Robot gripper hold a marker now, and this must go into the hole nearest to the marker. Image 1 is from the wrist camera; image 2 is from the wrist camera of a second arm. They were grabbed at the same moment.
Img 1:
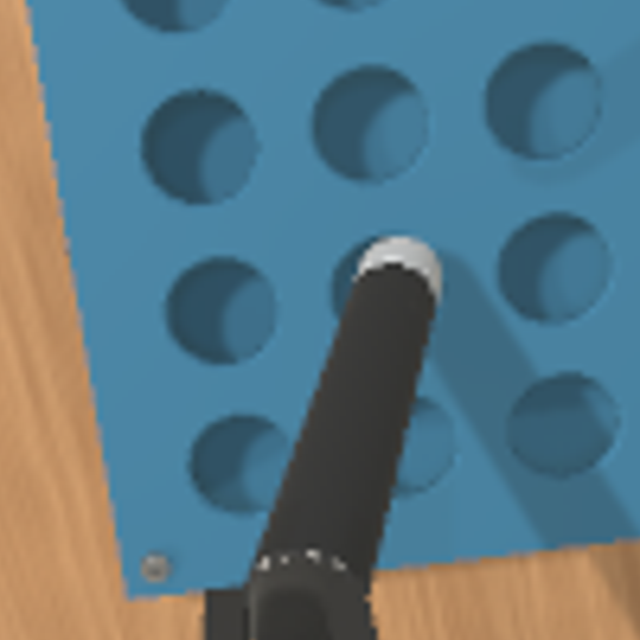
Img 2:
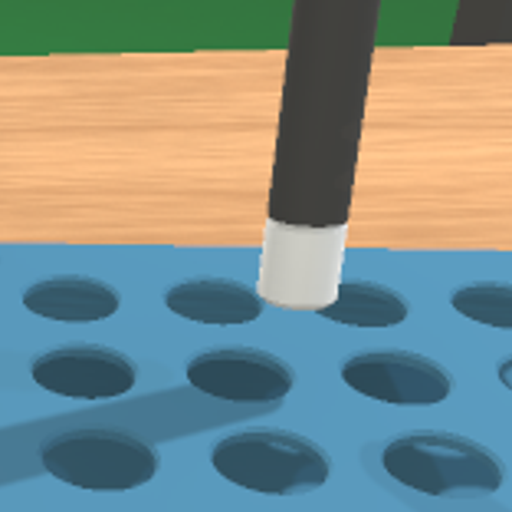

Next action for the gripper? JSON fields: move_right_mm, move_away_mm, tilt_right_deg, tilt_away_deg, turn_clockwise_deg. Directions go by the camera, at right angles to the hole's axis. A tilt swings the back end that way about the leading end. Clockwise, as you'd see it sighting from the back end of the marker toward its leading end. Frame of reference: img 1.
{"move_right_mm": -2.4, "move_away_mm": 6.2, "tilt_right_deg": 10, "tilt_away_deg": 1, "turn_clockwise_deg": 0}
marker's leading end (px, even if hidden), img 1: (400, 275)
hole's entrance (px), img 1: (388, 292)
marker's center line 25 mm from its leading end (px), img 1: (384, 331)
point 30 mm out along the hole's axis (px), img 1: (404, 353)
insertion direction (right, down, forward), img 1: [0.01, -0.42, 0.91]
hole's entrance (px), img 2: (239, 372)
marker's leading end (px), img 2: (295, 300)
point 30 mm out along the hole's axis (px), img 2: (268, 202)
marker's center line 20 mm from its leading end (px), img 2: (313, 174)
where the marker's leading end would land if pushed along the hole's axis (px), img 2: (281, 377)
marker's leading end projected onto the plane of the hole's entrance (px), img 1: (393, 250)
